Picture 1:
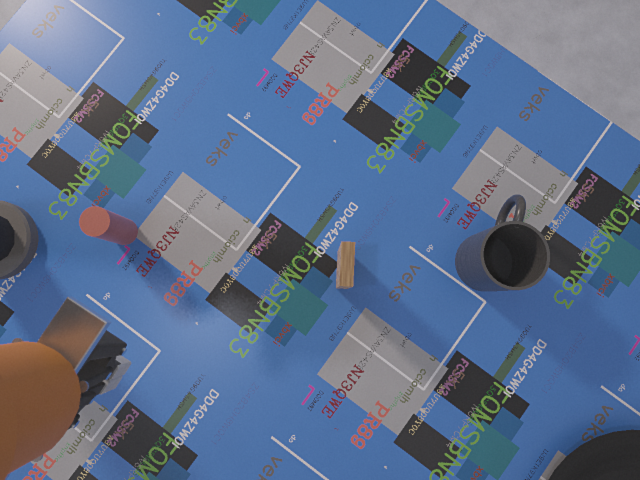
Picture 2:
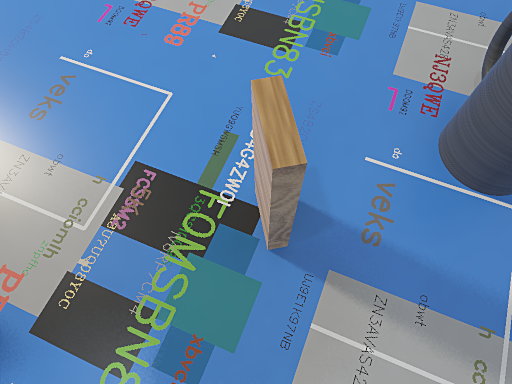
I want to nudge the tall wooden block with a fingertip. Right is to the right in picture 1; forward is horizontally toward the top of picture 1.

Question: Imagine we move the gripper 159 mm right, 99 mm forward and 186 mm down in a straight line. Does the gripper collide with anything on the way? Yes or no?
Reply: Yes
